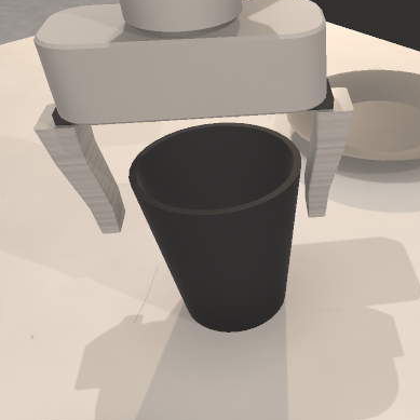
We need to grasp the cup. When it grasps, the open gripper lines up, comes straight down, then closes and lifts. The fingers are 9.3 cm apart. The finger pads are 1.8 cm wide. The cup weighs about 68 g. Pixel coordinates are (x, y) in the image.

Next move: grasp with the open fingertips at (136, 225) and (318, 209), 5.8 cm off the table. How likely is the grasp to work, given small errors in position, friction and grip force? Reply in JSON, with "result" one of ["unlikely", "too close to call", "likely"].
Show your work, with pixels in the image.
Way in: clear.
The fingers overlap it by 3.2 cm from their tips.
Width at the pads: 7.5 cm
Once gripped, the pads press on it about 10° from head-on.
Weight: about 68 g
Center of mass: (227, 239), 0.2 cm horizontally from the middle of where it's gripped
The pads can hold that.
Answer: {"result": "likely"}
